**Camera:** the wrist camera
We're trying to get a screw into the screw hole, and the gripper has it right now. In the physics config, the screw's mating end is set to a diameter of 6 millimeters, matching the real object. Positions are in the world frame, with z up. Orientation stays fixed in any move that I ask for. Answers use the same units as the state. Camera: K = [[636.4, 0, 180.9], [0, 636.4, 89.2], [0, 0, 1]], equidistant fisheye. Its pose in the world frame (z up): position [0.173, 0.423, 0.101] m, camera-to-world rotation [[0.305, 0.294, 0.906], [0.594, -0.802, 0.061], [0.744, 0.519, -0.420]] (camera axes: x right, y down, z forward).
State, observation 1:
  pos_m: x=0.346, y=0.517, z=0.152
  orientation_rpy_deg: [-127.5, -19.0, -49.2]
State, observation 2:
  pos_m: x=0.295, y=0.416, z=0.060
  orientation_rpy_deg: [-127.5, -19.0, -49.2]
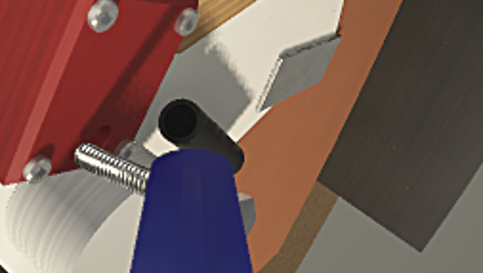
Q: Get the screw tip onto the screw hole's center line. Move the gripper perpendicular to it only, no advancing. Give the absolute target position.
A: x=0.302, y=0.420, z=0.060

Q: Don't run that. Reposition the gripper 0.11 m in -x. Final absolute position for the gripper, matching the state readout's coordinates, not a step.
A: x=0.185, y=0.416, z=0.060
